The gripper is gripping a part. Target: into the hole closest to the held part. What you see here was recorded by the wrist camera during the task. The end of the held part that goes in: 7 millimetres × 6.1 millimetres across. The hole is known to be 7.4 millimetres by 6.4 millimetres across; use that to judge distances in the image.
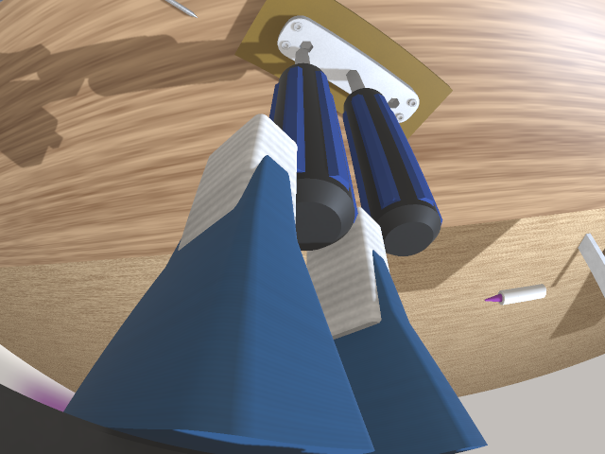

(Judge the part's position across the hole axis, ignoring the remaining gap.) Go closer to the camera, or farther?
Closer.
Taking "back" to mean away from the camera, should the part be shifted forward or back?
forward
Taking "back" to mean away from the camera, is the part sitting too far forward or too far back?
too far back
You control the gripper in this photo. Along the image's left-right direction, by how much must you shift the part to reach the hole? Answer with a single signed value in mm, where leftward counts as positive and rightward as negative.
-2.2 mm
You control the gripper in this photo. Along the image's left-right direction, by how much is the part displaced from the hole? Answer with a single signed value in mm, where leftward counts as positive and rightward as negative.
+2.2 mm
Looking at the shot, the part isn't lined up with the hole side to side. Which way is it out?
Left
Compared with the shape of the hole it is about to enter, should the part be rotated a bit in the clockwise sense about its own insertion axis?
No
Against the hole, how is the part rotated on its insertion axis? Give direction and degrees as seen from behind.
Clockwise 17°
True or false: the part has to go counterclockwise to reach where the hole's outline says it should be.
True.
